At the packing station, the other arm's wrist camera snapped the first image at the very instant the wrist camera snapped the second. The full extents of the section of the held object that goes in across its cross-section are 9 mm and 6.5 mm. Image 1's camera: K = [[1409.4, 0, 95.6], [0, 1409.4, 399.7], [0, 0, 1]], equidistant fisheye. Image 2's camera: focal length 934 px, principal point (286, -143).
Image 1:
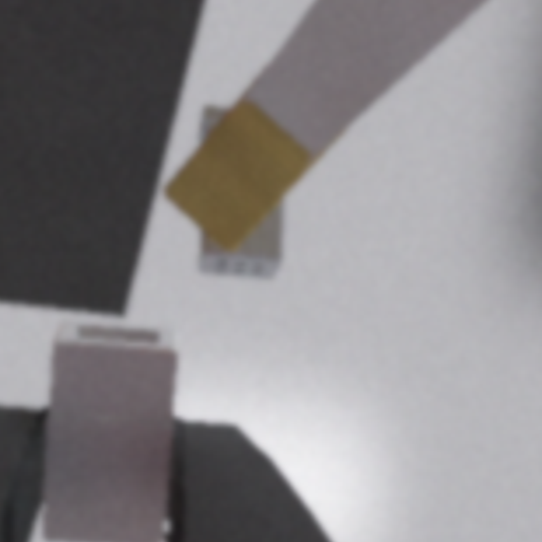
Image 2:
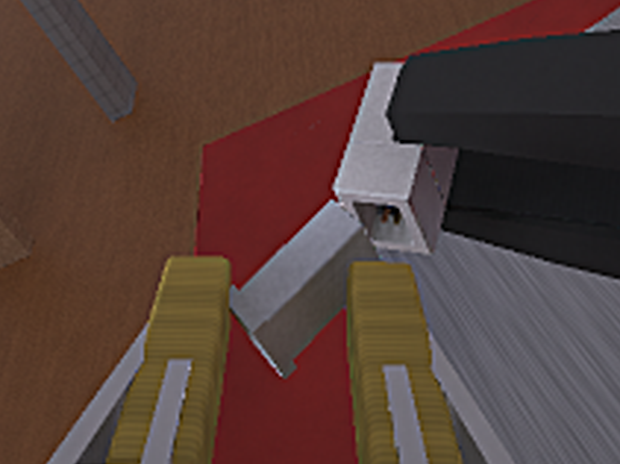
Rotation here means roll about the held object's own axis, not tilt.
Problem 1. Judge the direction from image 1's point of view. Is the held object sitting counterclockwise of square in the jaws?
No
